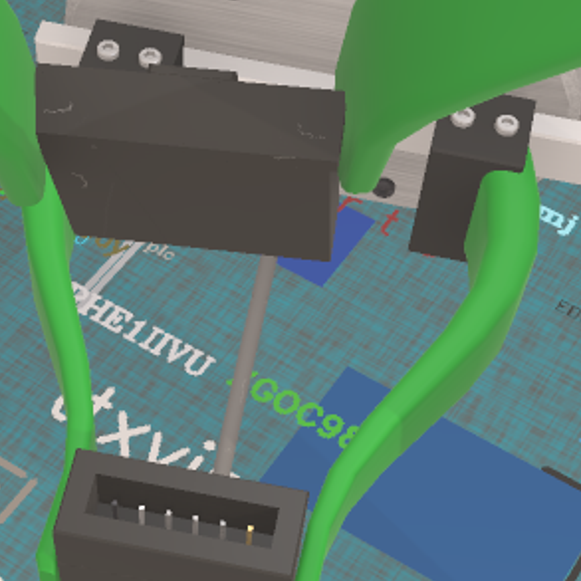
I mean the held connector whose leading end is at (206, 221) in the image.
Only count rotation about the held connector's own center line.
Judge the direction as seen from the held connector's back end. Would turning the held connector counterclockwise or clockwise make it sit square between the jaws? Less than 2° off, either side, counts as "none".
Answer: counterclockwise
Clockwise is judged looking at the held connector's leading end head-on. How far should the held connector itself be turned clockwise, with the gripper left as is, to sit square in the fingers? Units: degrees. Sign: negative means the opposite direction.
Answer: 11
